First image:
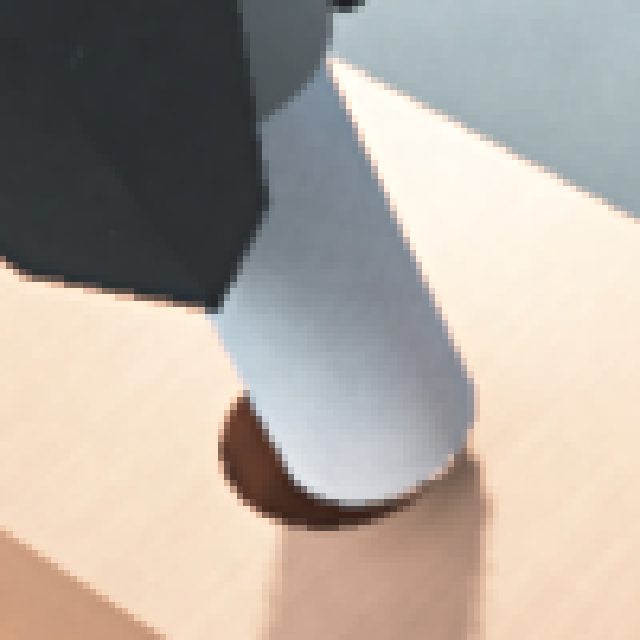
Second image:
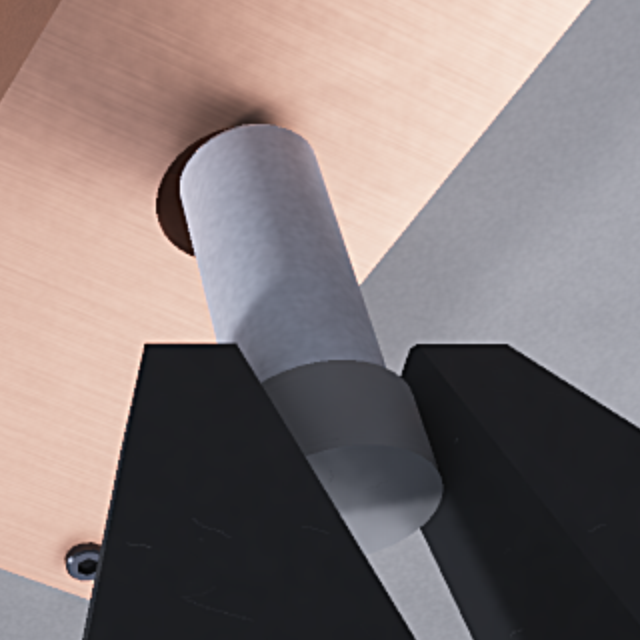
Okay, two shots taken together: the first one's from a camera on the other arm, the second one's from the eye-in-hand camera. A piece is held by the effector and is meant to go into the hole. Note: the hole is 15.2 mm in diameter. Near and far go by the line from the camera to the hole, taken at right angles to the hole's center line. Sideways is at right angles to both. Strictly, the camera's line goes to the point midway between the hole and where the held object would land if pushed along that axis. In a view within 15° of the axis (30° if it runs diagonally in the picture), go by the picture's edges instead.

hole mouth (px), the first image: (337, 435)
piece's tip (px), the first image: (386, 432)
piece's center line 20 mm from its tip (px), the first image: (274, 210)
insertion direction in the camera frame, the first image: [0.00, 0.64, 0.77]
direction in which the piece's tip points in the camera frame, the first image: [0.20, 0.66, 0.73]
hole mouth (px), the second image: (234, 195)
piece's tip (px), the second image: (245, 170)
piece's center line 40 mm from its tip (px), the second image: (340, 500)
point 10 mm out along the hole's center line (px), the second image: (258, 249)
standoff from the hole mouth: 1.3 mm
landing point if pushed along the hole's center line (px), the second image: (242, 164)
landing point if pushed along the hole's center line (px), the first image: (388, 445)
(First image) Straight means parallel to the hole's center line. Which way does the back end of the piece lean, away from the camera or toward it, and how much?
Away from the camera, 5.5 degrees.
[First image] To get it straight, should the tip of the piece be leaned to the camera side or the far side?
Lean it 5.5° to the far side.
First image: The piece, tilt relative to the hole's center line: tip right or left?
right
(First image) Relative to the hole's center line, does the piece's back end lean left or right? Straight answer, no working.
left
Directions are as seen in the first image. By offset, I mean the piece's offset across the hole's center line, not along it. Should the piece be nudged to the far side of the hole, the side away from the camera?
Yes
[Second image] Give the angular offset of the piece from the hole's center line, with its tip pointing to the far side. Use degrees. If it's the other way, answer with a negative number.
-10.0
